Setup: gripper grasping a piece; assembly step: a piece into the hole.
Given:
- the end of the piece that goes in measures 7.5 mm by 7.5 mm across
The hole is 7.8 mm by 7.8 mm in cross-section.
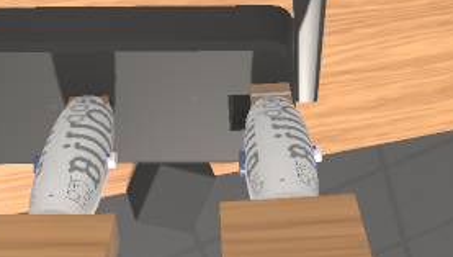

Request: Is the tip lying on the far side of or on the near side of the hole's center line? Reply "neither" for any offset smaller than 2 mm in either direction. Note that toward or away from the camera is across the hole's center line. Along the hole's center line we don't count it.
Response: Near side
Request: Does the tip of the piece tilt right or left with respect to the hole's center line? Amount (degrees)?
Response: Left, 5.1°
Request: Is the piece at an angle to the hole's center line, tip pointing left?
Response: Yes
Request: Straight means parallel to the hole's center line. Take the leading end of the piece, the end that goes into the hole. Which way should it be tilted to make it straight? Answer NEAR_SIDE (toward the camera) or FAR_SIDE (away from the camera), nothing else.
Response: NEAR_SIDE
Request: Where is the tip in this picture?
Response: [269, 100]
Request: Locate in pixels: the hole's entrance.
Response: [250, 112]
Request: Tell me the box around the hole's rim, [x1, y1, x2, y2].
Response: [229, 95, 270, 129]
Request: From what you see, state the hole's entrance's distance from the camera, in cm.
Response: 20.5 cm
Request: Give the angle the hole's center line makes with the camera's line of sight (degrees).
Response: 33.4°
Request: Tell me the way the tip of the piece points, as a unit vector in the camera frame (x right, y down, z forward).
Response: [-0.10, -0.47, 0.88]
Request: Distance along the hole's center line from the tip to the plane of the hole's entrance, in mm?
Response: 1.2 mm
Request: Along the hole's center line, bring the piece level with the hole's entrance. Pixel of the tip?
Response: [270, 97]
